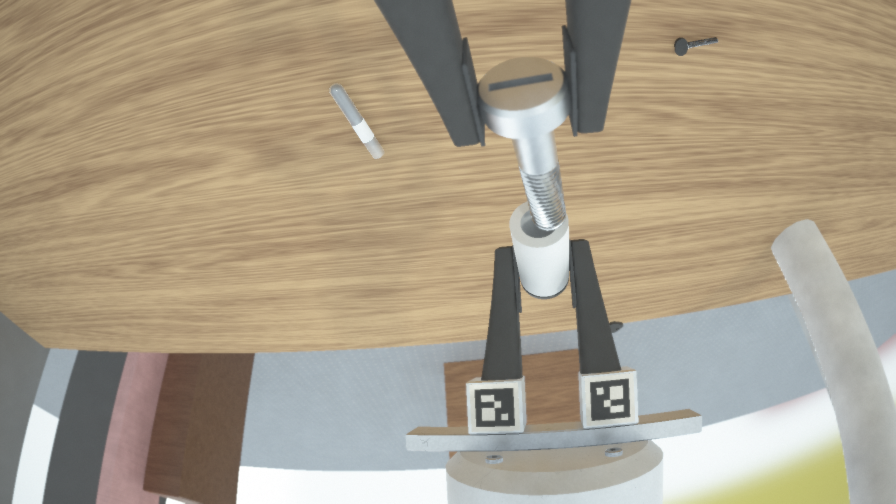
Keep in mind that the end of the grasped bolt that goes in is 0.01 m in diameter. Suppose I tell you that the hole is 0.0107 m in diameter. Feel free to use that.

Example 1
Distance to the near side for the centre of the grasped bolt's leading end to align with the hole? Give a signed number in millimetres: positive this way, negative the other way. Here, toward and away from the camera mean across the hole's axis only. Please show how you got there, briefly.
Leading end at [549, 216], hole at [538, 222]
Gap along the axis ≈ 1.3 mm
Pushed straight in, it lands at [549, 219]
Its miss has a component of 2.1 px to the far side
Scale that way ≈ 2.87 px/mm
Offset = 2.1 / 2.87 = 0.7 mm
So: 0.7
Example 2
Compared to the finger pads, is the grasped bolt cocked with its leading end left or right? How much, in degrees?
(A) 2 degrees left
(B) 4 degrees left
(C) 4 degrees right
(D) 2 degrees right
C
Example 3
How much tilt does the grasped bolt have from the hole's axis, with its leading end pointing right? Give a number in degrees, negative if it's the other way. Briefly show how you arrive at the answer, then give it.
Leading end at [549, 216]
30 mm back along its center line: [534, 144]
If it were straight, that would be at [541, 139]
The difference has a component of 7.6 px left
At about 4.35 px/mm, that's 7.6 / 4.35 = 1.7 mm
Its back end leans asin(1.7 / 30) = 3° that way, so its leading end points right
So: 3
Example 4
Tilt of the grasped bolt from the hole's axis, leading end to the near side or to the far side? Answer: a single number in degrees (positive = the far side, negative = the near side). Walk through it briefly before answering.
Leading end at [549, 216]
30 mm back along its center line: [534, 144]
If it were straight, that would be at [541, 139]
The difference has a component of 3.4 px to the near side
At about 3.04 px/mm, that's 3.4 / 3.04 = 1.1 mm
Its back end leans asin(1.1 / 30) = 2° that way, so its leading end points to the far side
So: 2
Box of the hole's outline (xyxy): [520, 207, 557, 238]
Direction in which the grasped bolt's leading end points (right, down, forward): [0.29, 0.50, 0.81]
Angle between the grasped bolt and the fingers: 5 degrees
